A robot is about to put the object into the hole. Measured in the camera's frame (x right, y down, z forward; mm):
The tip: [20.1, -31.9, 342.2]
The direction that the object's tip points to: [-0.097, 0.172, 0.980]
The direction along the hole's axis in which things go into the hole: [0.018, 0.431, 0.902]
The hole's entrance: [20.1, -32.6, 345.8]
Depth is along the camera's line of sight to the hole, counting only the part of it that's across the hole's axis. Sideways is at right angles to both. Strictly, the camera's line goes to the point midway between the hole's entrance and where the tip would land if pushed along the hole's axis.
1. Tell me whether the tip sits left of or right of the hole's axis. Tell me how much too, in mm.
Right, 0.2 mm
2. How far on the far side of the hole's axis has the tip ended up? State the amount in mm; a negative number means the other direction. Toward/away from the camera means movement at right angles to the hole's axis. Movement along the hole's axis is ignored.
-2.2
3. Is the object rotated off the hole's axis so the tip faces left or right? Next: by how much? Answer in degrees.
Left, 8°
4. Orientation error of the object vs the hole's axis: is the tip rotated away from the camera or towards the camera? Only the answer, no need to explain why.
Away
